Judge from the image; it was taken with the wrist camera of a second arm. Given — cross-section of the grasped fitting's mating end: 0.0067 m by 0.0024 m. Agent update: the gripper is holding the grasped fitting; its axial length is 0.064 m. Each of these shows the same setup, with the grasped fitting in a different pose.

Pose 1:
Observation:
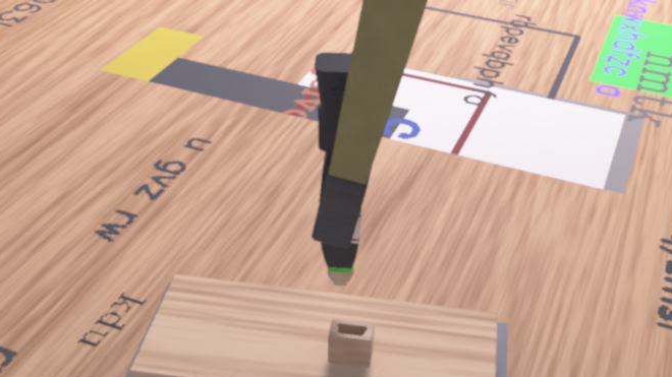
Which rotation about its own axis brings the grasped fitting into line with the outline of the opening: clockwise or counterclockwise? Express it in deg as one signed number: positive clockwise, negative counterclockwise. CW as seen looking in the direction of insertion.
6

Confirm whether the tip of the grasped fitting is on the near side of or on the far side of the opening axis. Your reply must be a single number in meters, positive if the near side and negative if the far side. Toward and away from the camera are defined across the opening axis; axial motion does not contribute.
-0.0116
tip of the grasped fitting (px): [340, 284]
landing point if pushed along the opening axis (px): [339, 297]

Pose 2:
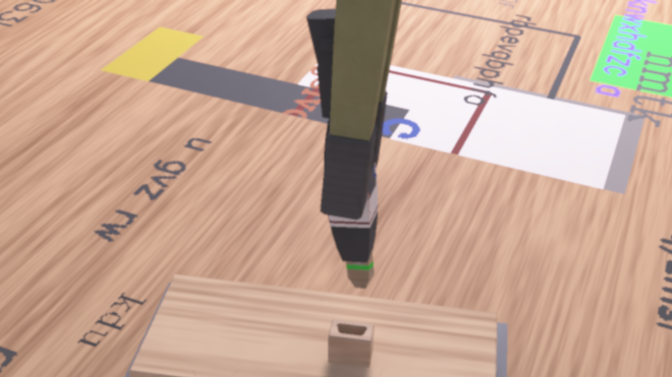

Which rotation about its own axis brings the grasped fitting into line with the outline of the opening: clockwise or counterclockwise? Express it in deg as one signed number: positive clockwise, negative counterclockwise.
-5

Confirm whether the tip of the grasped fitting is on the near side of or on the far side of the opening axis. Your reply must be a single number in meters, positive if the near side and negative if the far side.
-0.0004
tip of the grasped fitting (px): [360, 287]
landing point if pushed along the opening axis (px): [358, 328]

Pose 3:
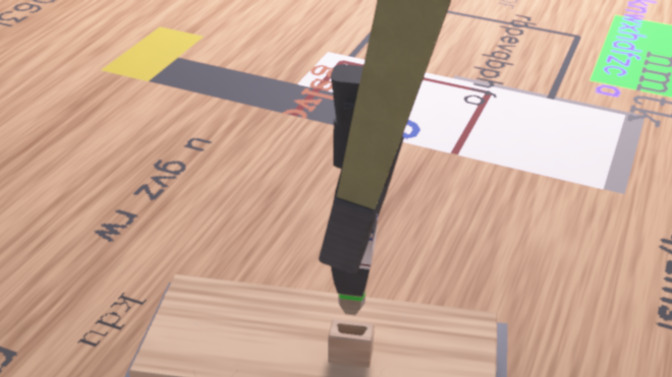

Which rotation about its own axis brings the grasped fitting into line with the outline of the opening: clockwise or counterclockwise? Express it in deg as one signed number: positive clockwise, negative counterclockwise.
0

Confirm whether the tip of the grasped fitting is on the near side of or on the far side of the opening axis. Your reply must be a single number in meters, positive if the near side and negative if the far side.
0.0000
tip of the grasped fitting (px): [350, 313]
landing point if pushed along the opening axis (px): [350, 329]

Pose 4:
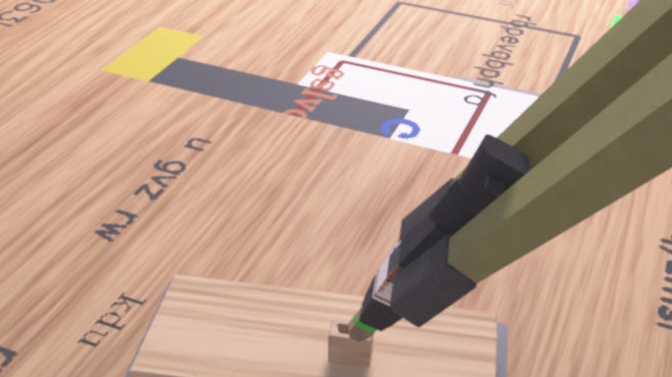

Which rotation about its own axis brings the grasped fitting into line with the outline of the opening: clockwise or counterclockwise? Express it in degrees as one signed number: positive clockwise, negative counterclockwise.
1

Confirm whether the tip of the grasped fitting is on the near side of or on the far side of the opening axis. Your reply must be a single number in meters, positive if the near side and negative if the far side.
0.0047
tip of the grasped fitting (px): [354, 338]
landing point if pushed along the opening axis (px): [354, 343]
